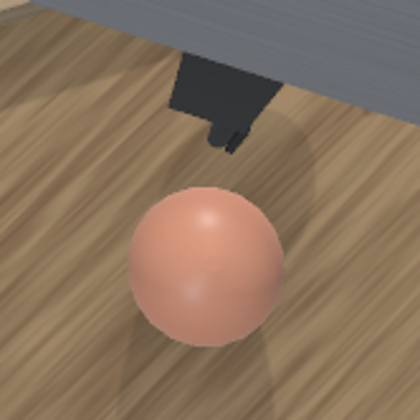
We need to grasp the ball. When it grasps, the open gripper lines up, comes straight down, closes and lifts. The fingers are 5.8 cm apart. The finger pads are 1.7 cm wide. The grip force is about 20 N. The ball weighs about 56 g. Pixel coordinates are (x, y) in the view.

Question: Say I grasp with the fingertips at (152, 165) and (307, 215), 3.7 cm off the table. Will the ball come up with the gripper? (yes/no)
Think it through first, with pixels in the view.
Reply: Way in: clear.
The fingers overlap it by 1.1 cm from their tips.
They meet a corner or a slope.
That's too steep for friction to hold.
Answer: no
